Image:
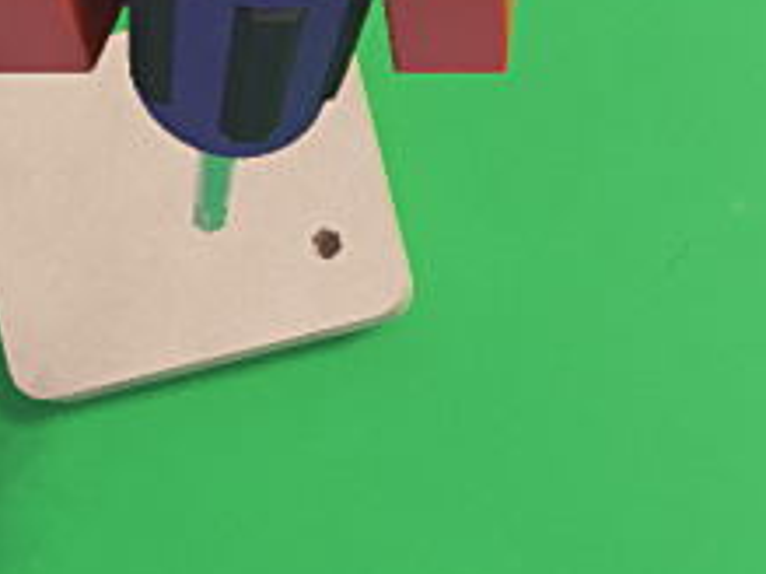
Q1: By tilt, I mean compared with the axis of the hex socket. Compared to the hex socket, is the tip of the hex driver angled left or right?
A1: Left.

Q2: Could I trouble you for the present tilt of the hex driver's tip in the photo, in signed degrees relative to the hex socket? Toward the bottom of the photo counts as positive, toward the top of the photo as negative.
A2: +7°

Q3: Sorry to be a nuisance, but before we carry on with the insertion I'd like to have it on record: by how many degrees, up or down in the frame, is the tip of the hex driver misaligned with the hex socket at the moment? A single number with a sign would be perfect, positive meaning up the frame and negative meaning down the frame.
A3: -7°

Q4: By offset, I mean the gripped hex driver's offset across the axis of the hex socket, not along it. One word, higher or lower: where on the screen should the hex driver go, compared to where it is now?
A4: higher

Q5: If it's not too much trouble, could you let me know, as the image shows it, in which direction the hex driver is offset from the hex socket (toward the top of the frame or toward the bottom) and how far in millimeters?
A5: Toward the bottom of the frame, 4.7 mm

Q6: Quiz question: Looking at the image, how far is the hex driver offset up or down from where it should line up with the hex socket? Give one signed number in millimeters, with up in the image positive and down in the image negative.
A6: -4.7 mm

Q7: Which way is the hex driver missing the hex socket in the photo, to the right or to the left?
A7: It's missing it to the left.

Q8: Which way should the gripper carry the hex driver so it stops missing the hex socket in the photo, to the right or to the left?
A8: It should carry it to the right.

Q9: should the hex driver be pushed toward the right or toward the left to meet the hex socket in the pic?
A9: toward the right
